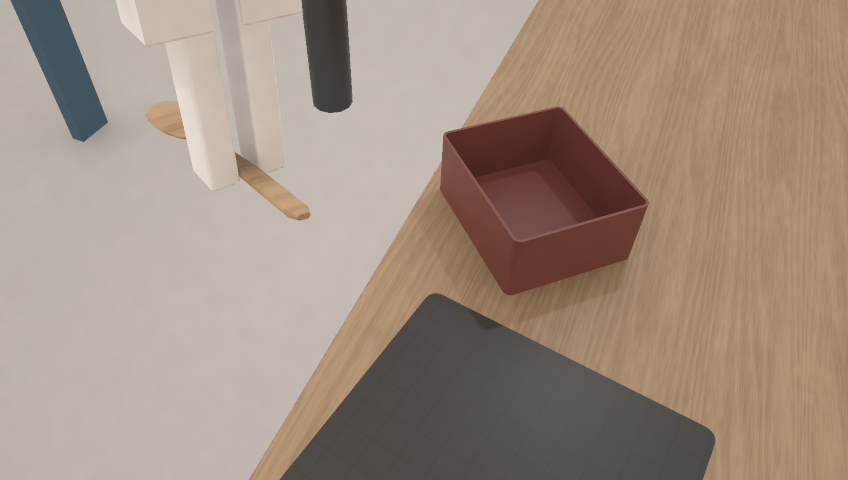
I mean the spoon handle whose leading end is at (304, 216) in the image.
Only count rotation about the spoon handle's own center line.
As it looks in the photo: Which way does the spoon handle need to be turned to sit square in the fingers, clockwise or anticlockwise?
Anticlockwise
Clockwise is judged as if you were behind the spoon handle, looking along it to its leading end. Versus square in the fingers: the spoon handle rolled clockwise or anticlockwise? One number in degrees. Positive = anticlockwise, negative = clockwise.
10.1
